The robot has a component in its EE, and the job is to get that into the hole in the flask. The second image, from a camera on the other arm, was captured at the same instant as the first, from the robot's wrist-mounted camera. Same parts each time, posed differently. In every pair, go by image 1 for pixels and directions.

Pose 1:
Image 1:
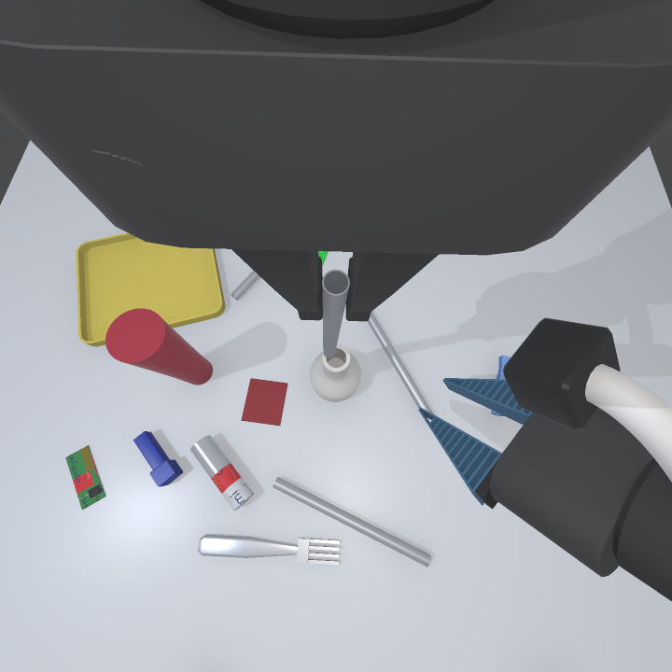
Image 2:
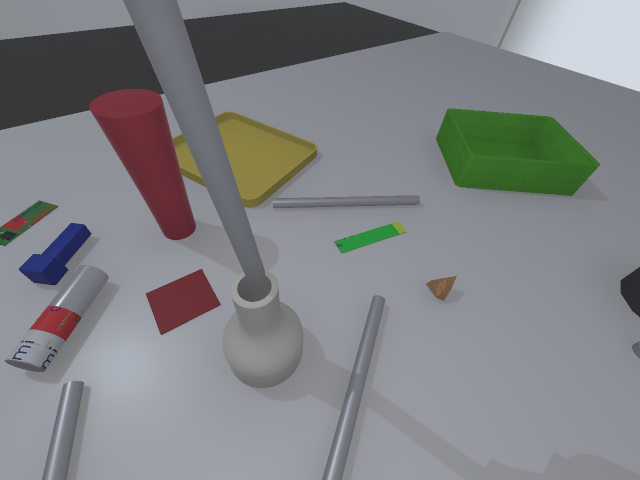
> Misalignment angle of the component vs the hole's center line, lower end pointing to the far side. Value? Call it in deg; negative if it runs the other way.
7
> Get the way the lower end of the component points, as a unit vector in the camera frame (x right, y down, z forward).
[-0.04, 0.20, 0.98]

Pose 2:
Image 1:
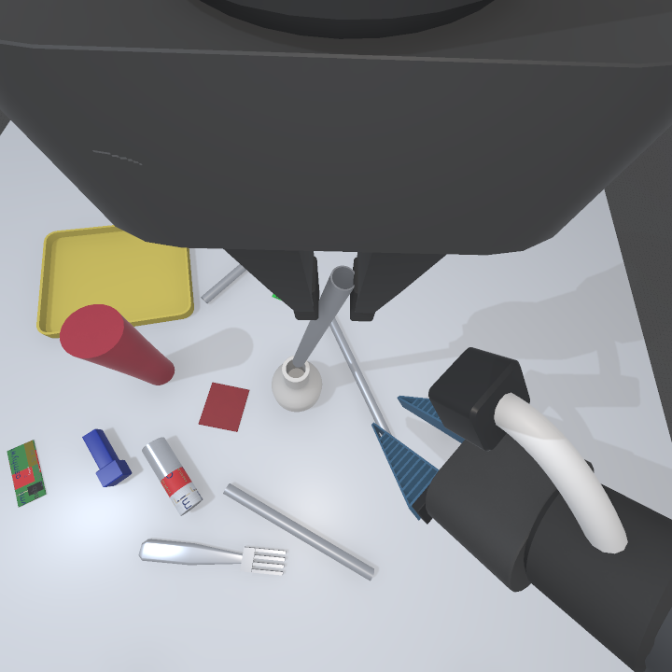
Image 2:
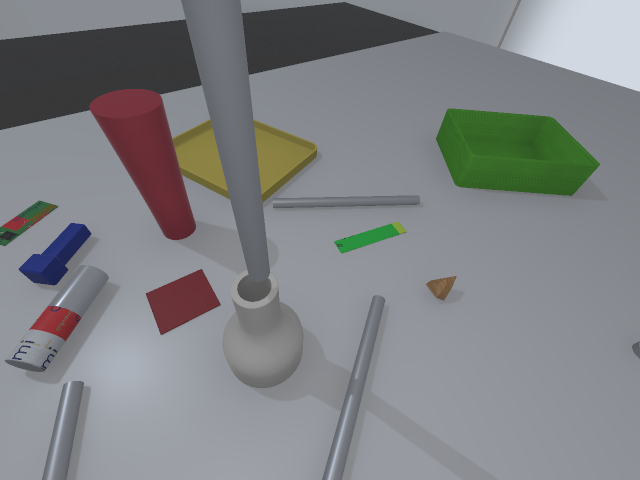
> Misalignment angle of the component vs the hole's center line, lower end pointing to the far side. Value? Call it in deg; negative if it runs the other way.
6
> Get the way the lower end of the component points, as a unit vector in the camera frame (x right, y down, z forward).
[-0.22, 0.26, 0.94]

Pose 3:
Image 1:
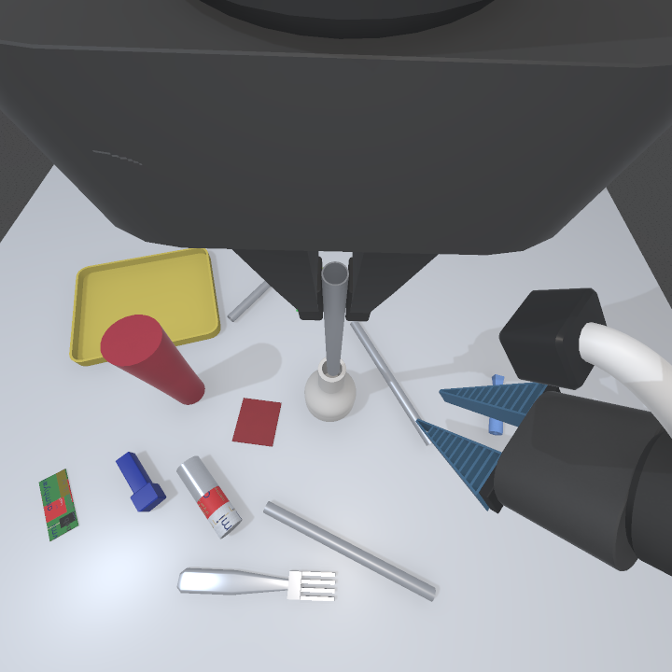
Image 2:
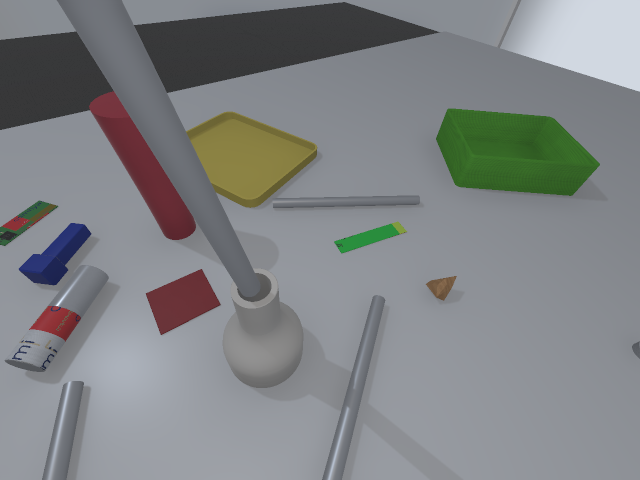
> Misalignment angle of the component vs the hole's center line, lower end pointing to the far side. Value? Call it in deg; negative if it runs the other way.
9
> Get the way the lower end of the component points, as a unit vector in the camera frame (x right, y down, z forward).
[-0.02, 0.31, 0.95]

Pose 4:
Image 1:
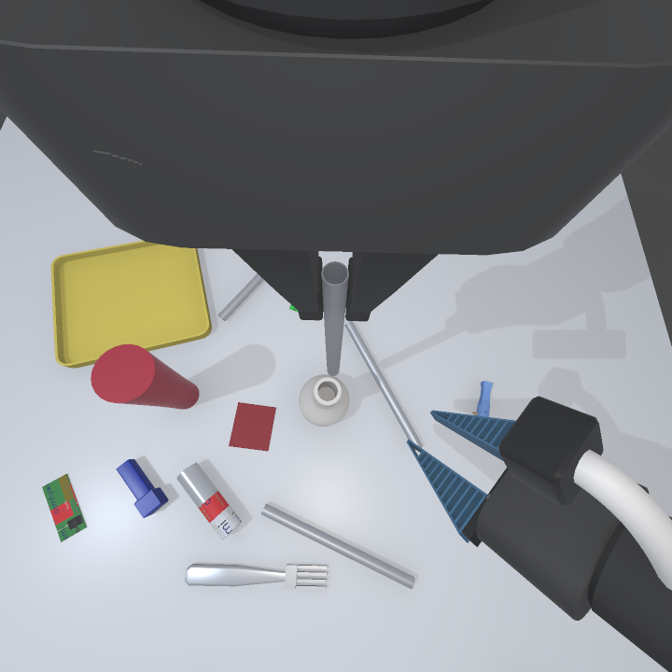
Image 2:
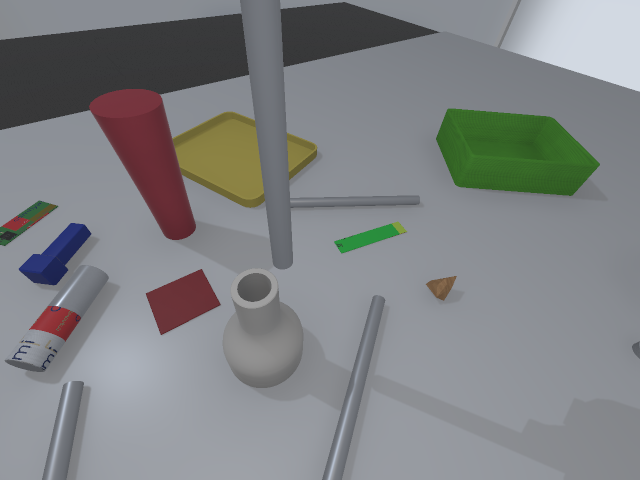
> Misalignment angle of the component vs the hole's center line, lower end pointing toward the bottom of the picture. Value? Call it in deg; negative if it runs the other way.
1
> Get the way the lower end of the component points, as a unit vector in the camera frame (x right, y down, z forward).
[-0.02, 0.31, 0.95]
